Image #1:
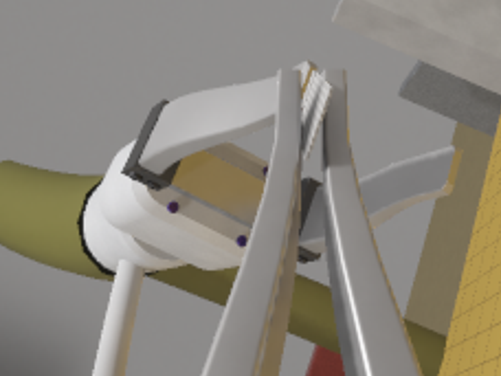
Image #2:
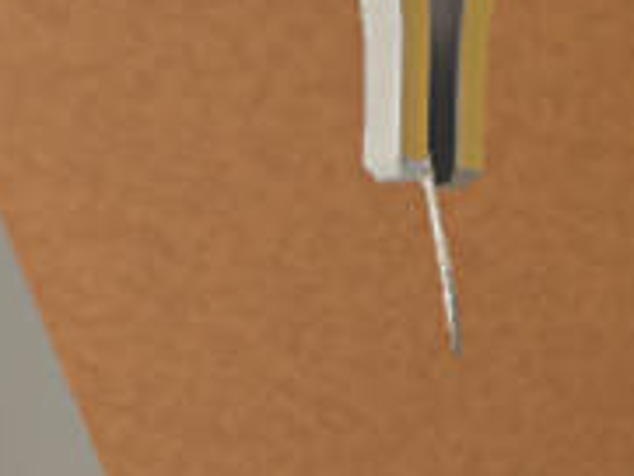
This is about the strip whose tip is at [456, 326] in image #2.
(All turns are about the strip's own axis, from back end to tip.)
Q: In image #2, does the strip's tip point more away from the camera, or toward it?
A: Toward
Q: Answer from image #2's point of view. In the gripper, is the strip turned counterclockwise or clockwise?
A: Counterclockwise
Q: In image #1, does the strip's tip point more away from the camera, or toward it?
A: Away
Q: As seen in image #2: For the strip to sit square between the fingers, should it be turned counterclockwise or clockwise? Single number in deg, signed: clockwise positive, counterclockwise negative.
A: 20
